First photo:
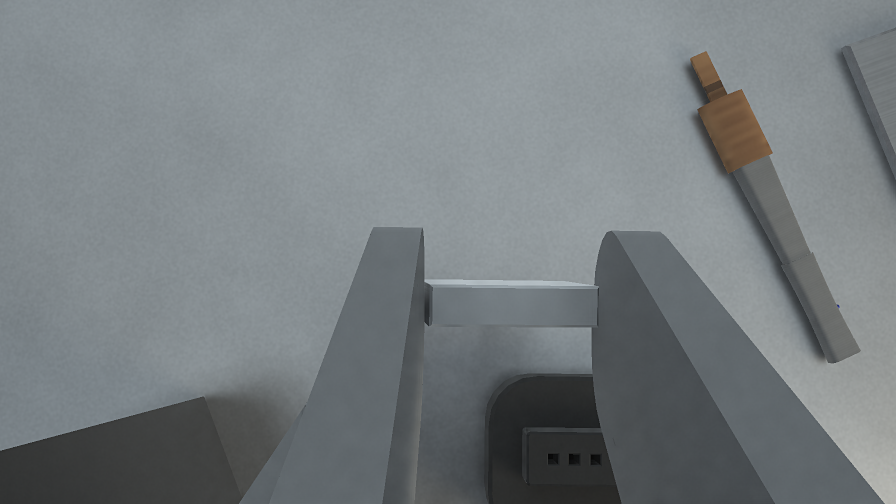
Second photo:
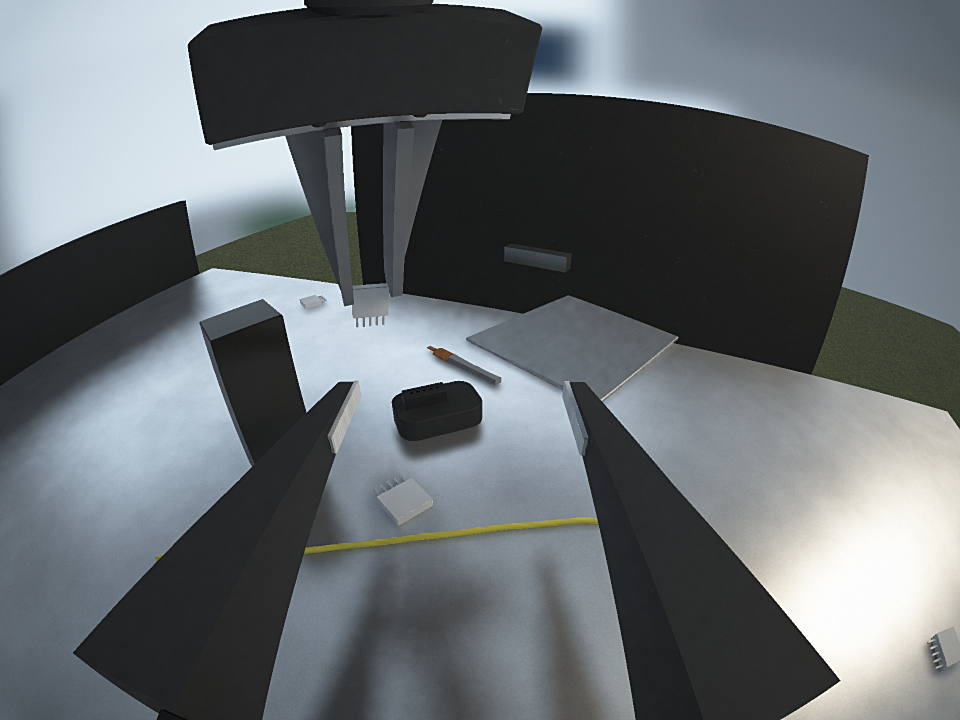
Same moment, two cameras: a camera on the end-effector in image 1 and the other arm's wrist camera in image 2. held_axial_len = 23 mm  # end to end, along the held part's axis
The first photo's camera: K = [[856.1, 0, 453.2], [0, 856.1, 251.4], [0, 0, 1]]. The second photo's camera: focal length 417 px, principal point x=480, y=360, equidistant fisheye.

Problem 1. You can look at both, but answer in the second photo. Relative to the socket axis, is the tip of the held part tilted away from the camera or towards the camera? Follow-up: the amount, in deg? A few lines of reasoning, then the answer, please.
If it were straight, the held part would be seen about 65° from end-on
It's seen about 60° from end-on
Its tail end leans 65 - 60 = 5° towards the camera, so its tip points away from the camera
=> 5° away
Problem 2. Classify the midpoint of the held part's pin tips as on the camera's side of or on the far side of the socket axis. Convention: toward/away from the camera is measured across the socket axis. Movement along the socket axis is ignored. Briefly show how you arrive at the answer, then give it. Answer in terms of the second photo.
The second photo: tip at x=370, y=325, socket at x=424, y=390
The first photo: tip at x=483, y=295, socket at x=595, y=459
Let g be the gap along the axis, d the offset away from the second photo's camera, and s the offset to the right in the second photo
s ≈ -24.5 mm
In the second photo it looks 35.5 mm out along the axis: 0.83 g + 0.56 d + 0.04 s = 35.5
In the first photo it looks -8.3 mm across the axis (down is positive): -0.89 d - 0.45 s = -8.3
Solving: g = 29.3 mm, d = 21.7 mm
=> Far side
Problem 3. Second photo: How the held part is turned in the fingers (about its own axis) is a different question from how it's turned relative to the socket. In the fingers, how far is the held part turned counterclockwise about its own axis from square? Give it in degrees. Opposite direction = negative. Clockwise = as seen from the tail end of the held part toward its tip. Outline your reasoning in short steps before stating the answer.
Across its tip, its midline runs from x=356, y=327 to x=384, y=324
Square in the fingers, that would run from x=356, y=327 to x=384, y=324
So it's rolled about 0°
=> 0
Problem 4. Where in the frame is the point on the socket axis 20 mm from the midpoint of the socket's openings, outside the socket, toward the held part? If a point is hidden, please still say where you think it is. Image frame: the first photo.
x=622, y=480
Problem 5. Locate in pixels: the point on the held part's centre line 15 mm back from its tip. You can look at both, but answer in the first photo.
x=503, y=302
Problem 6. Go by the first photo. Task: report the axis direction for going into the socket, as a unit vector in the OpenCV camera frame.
[-0.02, 0.10, 1.00]
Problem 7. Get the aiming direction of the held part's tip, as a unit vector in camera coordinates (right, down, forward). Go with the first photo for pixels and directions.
[-0.12, 0.00, 0.99]
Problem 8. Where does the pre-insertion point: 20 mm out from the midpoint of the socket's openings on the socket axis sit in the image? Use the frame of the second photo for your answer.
x=421, y=356
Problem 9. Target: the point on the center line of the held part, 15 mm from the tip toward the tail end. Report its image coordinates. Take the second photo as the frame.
x=370, y=300
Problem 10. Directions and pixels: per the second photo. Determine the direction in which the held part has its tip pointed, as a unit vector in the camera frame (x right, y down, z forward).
[-0.13, 0.83, 0.55]
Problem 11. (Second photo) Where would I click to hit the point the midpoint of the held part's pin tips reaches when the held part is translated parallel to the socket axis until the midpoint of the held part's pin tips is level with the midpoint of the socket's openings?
x=376, y=373
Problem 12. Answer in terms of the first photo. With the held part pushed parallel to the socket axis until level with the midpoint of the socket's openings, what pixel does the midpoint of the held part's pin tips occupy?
x=473, y=303
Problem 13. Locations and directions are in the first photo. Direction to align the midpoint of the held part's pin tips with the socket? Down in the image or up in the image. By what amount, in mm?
25.8 mm down
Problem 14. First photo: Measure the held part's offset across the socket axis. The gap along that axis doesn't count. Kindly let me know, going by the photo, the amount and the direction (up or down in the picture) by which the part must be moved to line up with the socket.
Down, 25.8 mm
